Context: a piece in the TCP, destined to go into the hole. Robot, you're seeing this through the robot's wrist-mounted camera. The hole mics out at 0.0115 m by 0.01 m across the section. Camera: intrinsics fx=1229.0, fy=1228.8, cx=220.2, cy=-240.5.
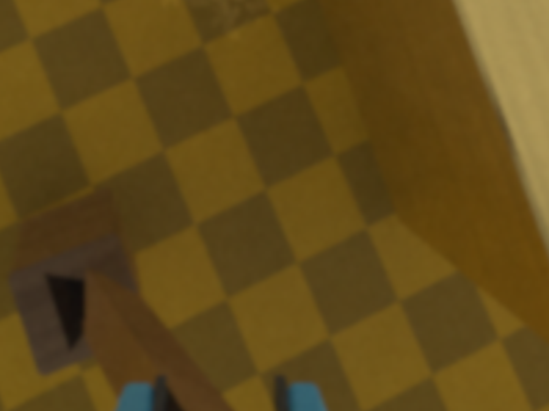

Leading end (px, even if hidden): (103, 299)
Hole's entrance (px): (78, 303)
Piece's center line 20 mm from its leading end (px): (126, 333)
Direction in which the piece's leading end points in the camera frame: [-0.23, 0.20, 0.95]
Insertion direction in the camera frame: [-0.11, 0.16, 0.98]
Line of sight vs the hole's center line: 15°
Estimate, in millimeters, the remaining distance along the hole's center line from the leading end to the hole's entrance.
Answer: Hard to tell from nearly end-on: probably 0 to 13 mm. A side view would settle it.
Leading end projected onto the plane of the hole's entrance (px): (103, 287)
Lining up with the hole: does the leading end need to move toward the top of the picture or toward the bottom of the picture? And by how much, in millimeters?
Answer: 2 mm down
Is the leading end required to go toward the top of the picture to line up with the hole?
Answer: No
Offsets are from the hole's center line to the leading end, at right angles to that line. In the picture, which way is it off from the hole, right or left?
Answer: right
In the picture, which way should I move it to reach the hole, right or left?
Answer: left
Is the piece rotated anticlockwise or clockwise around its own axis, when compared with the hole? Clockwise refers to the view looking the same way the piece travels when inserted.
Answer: Clockwise
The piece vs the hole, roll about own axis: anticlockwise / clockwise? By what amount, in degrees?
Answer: 20° clockwise
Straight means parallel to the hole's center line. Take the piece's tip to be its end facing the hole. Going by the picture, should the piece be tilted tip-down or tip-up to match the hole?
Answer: tip-up
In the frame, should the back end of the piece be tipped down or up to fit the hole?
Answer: down
